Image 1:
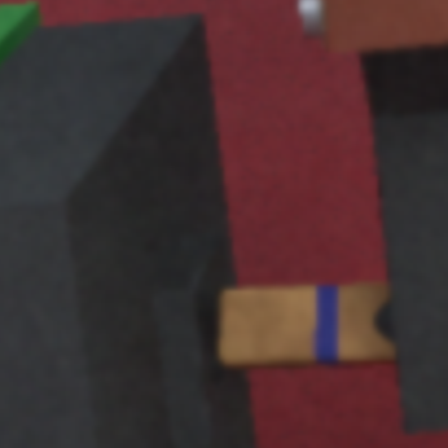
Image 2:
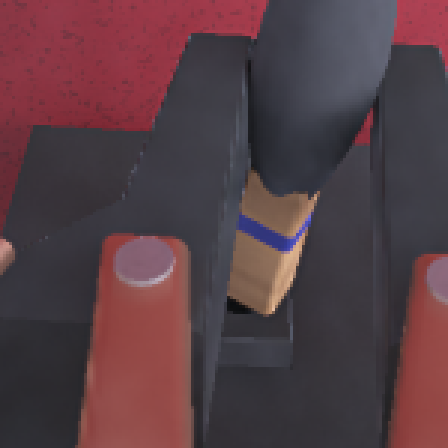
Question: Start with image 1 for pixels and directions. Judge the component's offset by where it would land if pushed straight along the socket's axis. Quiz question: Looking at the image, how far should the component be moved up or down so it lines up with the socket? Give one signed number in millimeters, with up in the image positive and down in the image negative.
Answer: -0.6 mm
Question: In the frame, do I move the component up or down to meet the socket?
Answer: down
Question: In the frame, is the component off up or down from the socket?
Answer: up
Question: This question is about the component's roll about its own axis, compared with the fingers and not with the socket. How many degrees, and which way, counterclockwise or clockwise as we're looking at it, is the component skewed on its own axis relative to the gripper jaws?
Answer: 21 degrees clockwise
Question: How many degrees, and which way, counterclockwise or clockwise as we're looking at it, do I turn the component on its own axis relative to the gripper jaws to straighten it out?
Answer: 21 degrees counterclockwise
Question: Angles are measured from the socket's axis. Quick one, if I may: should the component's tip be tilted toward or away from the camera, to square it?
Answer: Toward
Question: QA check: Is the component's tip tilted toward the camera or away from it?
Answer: The tip is tilted 7° away from the camera.
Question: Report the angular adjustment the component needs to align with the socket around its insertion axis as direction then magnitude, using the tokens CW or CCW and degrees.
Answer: CCW 27
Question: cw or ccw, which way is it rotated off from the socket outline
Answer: cw
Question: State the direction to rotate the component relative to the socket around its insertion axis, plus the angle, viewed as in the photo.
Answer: counterclockwise, 27°
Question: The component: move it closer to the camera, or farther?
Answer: Farther
